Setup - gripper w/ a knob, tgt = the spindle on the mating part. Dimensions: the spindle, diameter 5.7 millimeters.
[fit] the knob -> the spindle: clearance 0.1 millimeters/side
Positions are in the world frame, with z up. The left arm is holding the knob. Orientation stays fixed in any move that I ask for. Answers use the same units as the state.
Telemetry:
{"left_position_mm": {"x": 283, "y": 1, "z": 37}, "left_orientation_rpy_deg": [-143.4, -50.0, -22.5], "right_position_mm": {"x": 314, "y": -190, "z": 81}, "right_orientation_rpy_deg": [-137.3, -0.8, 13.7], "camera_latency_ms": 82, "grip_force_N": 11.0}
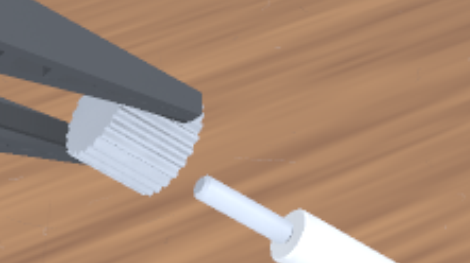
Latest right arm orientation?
[-137.3, -0.8, 13.7]
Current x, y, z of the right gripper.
{"x": 314, "y": -190, "z": 81}
